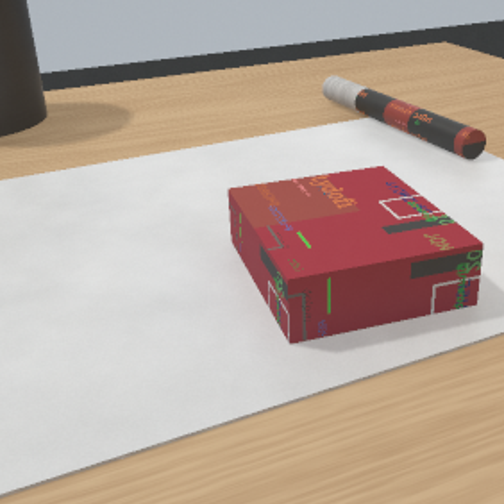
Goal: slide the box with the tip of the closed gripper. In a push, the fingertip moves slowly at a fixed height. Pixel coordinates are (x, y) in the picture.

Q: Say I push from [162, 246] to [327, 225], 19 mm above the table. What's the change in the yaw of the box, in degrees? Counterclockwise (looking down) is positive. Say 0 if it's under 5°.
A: 0
